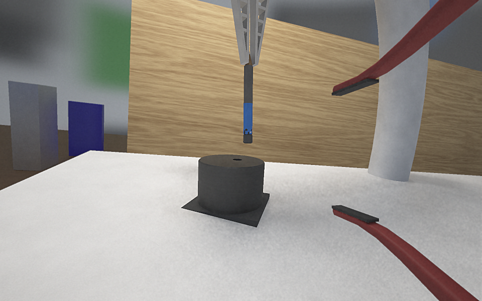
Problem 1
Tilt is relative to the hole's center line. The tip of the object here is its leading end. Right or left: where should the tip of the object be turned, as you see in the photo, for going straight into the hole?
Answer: left

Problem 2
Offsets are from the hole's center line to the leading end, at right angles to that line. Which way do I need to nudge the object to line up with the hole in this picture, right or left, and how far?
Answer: Left, 10.0 mm
